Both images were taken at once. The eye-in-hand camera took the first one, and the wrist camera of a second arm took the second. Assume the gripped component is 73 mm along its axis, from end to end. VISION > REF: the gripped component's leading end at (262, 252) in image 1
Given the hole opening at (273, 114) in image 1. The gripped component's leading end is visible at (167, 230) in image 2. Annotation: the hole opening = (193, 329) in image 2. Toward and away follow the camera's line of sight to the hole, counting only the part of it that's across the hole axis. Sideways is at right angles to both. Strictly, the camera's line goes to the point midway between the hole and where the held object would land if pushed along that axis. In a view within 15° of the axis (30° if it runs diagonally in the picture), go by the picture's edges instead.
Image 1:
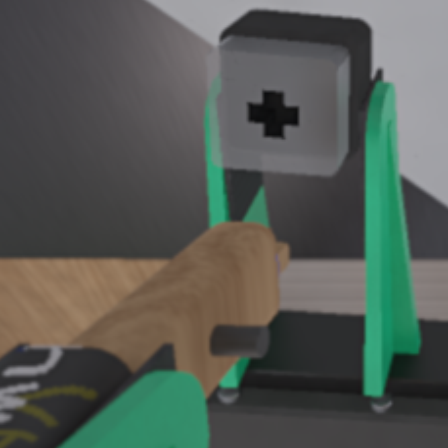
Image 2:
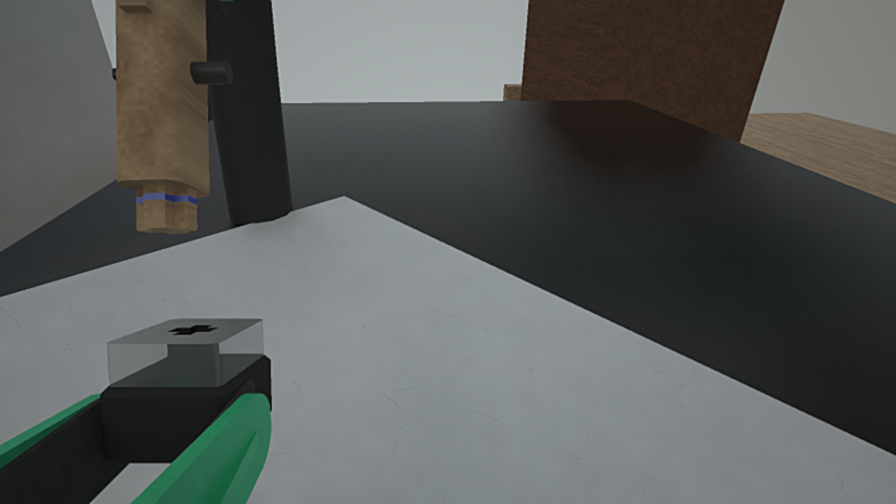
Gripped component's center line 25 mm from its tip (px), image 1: (191, 323)
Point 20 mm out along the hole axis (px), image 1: (233, 161)
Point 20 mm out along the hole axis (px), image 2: (189, 238)
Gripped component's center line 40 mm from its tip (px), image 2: (164, 19)
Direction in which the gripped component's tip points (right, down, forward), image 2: [0.06, 1.00, -0.07]
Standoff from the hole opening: 22 mm
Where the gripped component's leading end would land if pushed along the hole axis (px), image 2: (172, 349)
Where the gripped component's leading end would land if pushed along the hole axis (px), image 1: (300, 192)

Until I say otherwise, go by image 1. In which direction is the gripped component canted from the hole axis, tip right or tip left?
Right

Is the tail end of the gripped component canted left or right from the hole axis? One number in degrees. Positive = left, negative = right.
2

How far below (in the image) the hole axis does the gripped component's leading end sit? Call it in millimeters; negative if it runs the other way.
15

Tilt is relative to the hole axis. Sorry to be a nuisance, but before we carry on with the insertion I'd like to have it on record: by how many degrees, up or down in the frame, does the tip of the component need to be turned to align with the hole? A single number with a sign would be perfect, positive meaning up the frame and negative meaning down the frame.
+8°

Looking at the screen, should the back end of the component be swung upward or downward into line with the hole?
downward

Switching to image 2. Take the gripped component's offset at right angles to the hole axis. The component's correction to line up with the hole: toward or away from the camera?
Away

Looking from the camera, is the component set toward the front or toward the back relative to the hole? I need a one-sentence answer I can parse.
It is set toward the front.
